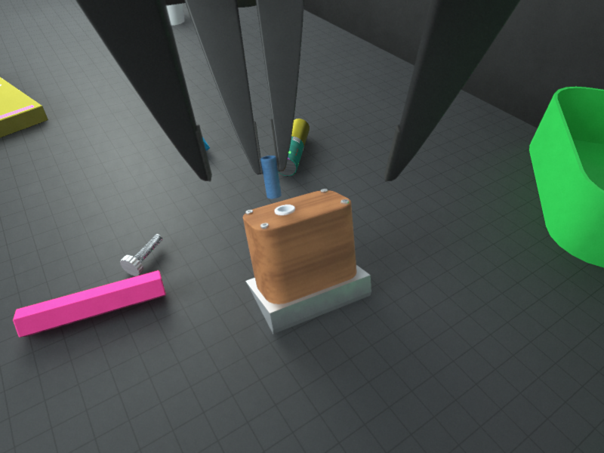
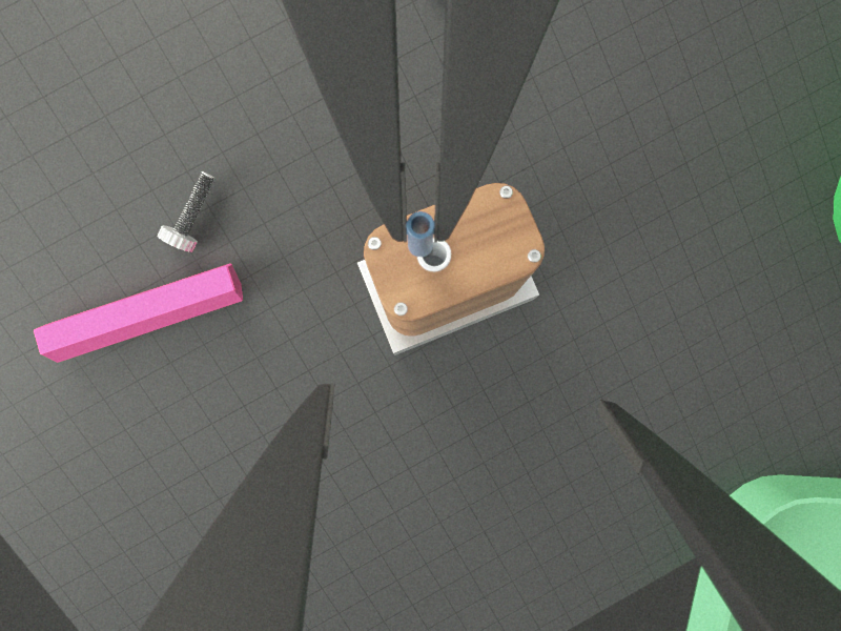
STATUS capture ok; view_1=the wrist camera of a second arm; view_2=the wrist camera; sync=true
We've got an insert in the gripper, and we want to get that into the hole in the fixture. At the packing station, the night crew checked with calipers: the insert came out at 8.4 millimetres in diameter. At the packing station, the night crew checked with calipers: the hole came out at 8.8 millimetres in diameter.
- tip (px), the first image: x=274, y=196
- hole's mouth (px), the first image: x=284, y=208
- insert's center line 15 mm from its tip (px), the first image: x=270, y=170
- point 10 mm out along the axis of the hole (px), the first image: x=282, y=192
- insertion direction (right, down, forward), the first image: [0.13, 0.90, 0.42]
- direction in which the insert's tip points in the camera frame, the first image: [0.13, 0.90, 0.42]
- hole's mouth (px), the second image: x=434, y=254
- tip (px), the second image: x=420, y=245
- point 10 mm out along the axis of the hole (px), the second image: x=435, y=246
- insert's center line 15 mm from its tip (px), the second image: x=420, y=232
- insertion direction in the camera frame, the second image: [0.00, 0.15, 0.99]
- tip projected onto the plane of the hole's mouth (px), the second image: x=420, y=251
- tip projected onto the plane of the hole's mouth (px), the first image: x=276, y=209
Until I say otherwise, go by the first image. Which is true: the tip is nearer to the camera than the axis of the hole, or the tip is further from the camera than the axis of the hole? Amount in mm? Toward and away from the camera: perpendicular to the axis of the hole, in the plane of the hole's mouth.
1.2 mm further
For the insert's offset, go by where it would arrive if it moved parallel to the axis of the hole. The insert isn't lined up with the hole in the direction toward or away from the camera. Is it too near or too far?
Too far
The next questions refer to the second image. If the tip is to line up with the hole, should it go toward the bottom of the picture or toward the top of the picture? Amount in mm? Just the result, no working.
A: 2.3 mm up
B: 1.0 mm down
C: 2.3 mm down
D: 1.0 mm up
B
